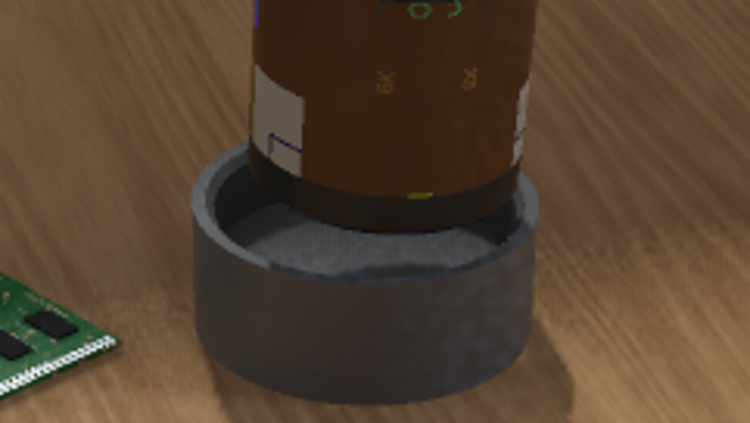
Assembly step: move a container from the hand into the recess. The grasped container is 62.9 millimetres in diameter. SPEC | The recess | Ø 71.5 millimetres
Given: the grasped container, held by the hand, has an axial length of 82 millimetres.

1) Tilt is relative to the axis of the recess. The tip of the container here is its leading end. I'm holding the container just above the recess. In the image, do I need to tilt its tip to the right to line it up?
Yes
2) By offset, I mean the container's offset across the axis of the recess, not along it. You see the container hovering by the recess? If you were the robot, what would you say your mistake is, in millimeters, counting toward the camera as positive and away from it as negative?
+5.5 mm
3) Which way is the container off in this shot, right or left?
It's off to the right.
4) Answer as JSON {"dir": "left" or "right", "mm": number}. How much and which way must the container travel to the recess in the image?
{"dir": "left", "mm": 4.0}
